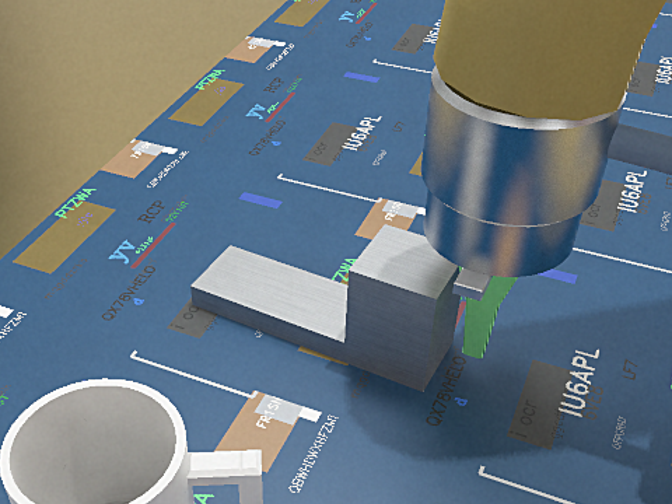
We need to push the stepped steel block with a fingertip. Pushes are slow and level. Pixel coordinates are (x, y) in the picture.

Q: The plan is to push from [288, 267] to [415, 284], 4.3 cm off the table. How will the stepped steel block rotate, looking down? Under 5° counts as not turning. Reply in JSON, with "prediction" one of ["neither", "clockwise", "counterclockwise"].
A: {"prediction": "neither"}

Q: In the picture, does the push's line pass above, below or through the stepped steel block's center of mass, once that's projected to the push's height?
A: Through it
